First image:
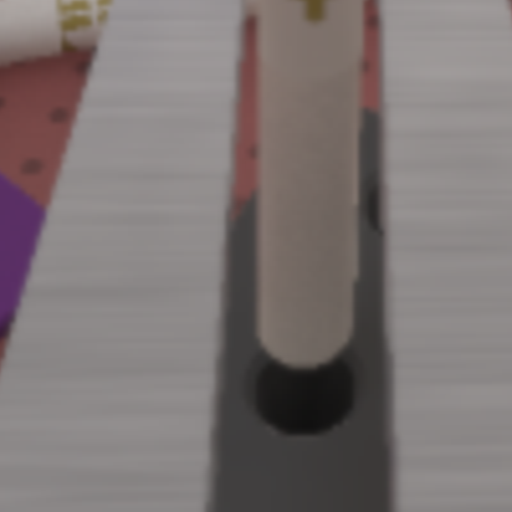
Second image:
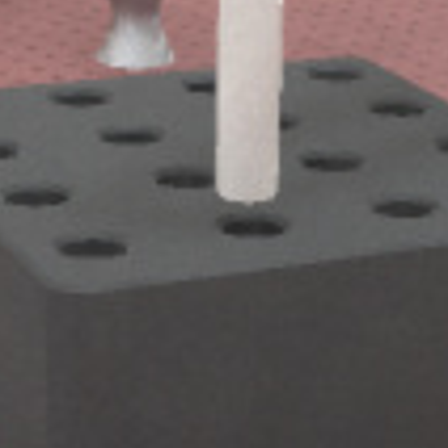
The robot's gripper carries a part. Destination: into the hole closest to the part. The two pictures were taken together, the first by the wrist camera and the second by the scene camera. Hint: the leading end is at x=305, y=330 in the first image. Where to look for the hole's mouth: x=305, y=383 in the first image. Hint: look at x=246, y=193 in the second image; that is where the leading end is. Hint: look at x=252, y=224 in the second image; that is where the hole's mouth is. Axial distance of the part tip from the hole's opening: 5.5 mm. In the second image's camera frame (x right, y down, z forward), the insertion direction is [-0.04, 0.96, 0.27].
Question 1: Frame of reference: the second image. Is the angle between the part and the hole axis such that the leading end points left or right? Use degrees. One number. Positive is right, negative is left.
0
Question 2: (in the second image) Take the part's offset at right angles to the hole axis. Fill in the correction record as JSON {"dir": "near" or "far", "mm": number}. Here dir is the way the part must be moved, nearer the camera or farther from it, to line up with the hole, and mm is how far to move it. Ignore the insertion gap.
{"dir": "far", "mm": 1.4}
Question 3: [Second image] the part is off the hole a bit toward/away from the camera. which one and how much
toward, 1.4 mm
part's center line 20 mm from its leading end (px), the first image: x=308, y=183
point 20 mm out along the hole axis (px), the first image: x=308, y=239
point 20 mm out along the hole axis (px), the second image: x=255, y=100
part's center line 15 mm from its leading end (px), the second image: x=248, y=100
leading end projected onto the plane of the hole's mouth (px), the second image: x=246, y=227
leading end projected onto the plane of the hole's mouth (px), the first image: x=304, y=368
